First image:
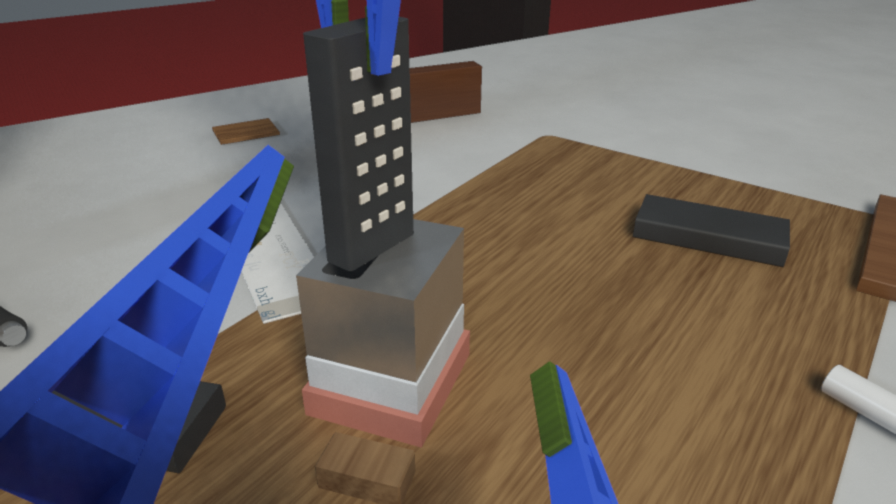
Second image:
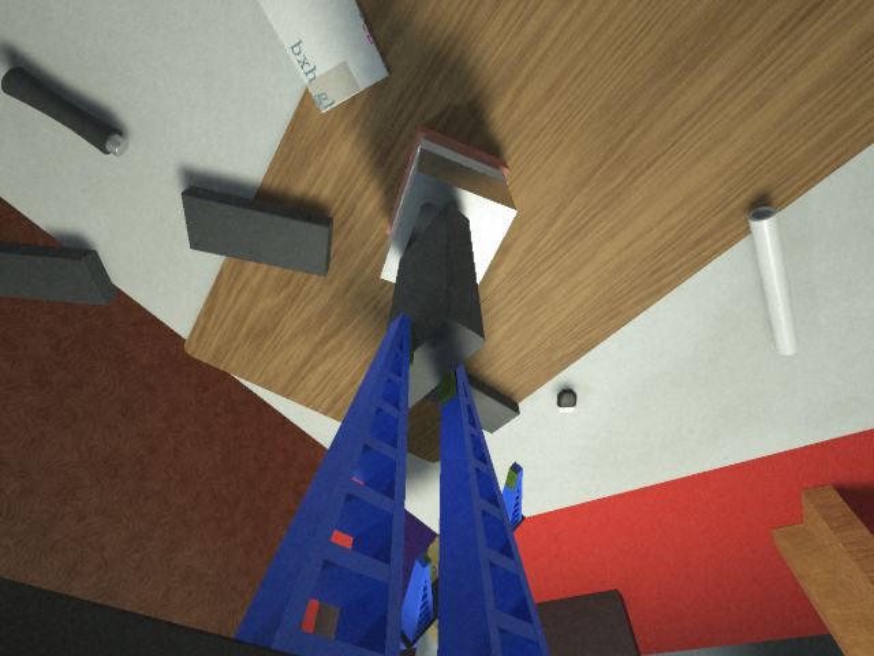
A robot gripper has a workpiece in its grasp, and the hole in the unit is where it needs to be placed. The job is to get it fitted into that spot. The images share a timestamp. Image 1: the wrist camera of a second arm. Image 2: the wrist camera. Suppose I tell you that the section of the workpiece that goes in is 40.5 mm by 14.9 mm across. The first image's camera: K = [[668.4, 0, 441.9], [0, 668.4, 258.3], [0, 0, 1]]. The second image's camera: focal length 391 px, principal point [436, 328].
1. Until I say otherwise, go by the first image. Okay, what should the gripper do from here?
Turn the workpiece 17.8 degrees anticlockwise, as seen from its rear end. Move the workpiece 4 mm to the left and 2 mm nearer to the camera. Then push it straight in.
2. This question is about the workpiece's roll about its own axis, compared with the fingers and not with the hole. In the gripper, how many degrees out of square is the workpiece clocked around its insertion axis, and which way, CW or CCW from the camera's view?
4.9° CCW
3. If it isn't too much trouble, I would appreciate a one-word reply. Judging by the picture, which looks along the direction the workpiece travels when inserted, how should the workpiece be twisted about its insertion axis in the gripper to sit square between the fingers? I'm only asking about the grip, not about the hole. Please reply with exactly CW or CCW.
CW
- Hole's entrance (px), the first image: [361, 250]
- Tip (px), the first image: [371, 246]
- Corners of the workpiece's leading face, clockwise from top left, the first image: [324, 260], [390, 223], [415, 233], [350, 272]
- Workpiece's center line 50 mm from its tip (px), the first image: [364, 134]
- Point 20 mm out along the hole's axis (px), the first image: [358, 207]
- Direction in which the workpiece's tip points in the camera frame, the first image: [0.00, 0.85, 0.52]
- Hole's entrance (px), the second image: [425, 245]
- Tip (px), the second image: [433, 241]
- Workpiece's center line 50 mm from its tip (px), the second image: [430, 297]
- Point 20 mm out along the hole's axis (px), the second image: [423, 265]
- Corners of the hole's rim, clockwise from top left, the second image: [423, 200], [457, 213], [426, 284], [396, 274]
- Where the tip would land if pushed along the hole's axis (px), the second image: [433, 241]
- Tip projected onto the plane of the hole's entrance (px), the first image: [371, 247]
